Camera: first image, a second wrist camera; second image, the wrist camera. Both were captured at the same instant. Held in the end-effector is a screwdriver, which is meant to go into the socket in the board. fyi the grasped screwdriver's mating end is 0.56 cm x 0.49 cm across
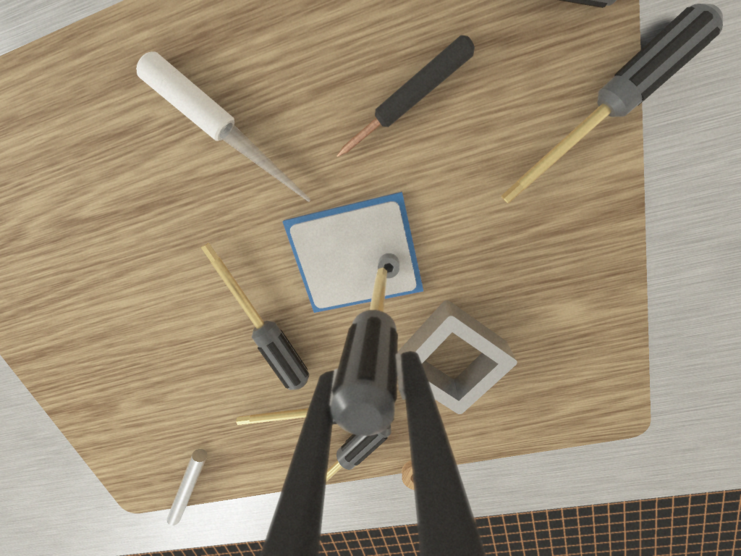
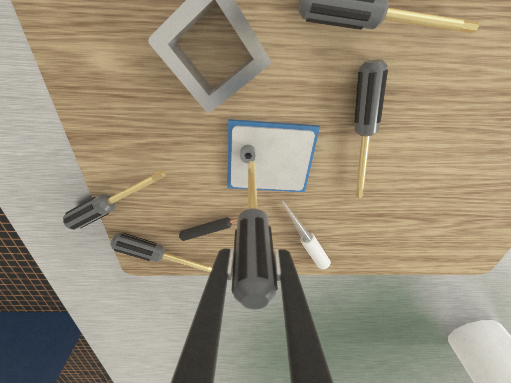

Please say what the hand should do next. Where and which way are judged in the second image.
Turn the screwdriver 3.6 deg clockwise, as seen from its rear end. Shift the screwdriver 2.7 mm to the left and 1.9 mm nearer to the camera. Then slide it straight in.
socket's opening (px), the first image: [388, 268]
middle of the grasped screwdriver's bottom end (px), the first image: [382, 272]
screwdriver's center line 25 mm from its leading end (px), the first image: [379, 291]
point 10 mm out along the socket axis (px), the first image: [388, 275]
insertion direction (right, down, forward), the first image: [0.07, -0.38, 0.92]
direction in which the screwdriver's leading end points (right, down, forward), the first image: [0.08, -0.36, 0.93]
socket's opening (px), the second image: [247, 156]
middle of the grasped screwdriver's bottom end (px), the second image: [251, 163]
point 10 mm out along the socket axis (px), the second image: [247, 162]
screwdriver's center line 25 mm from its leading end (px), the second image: [252, 183]
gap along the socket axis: 8.7 mm
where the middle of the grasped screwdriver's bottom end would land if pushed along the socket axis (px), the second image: [251, 158]
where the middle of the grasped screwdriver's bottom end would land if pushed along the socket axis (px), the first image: [382, 266]
